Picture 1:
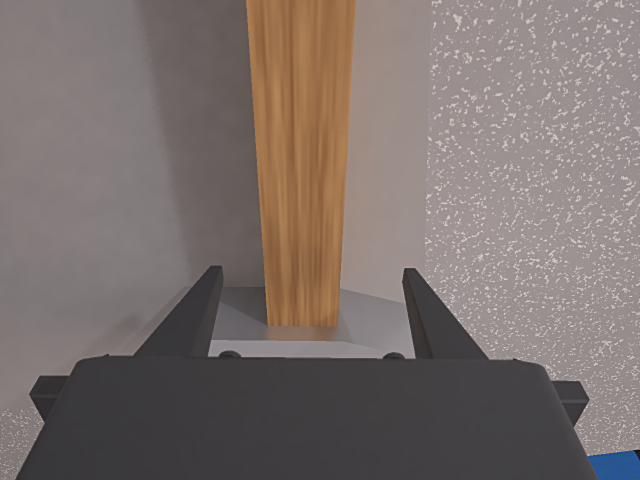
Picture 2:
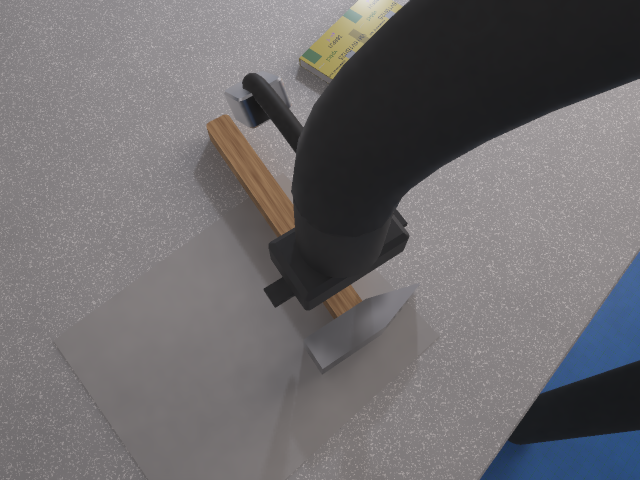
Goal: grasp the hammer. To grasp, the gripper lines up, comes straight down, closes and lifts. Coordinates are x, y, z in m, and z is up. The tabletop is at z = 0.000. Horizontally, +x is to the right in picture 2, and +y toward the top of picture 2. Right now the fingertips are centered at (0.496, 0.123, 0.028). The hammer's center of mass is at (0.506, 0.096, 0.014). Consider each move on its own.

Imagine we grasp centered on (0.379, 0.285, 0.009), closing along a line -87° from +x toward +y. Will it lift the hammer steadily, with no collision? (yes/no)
no

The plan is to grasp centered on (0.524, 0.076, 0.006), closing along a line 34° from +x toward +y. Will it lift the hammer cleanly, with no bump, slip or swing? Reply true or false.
false

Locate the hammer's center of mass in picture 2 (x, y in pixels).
(346, 313)

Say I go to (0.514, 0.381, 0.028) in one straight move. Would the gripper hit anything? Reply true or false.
false

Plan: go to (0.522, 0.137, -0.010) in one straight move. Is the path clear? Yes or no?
No
